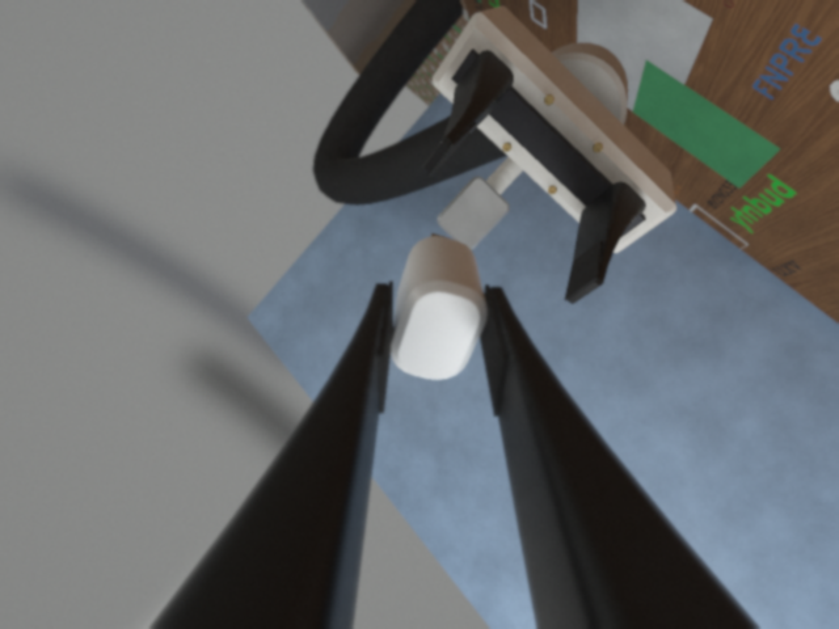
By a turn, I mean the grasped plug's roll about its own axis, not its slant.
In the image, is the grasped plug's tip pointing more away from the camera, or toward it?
Away

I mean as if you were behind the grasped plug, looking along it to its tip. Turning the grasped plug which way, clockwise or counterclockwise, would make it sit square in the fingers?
Counterclockwise
